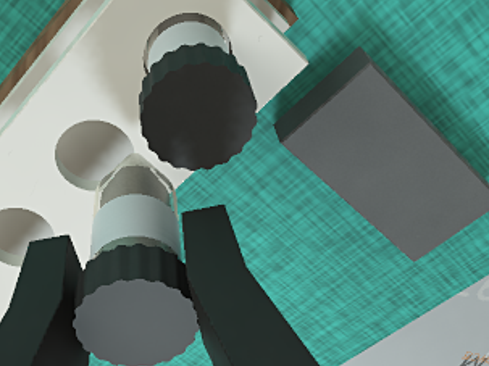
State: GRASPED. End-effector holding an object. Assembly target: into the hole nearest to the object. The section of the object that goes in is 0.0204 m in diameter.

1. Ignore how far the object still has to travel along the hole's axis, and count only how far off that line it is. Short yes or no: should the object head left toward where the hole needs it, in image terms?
Yes

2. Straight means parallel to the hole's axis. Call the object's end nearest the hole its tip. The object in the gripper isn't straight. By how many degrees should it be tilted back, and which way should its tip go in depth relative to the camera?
2°, tip away from the camera

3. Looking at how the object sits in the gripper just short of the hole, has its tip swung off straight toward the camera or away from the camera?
Its tip has swung 2° toward the camera.

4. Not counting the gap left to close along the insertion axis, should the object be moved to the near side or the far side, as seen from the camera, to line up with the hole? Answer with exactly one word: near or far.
far

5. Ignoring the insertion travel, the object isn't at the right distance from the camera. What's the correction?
Move it farther from the camera.
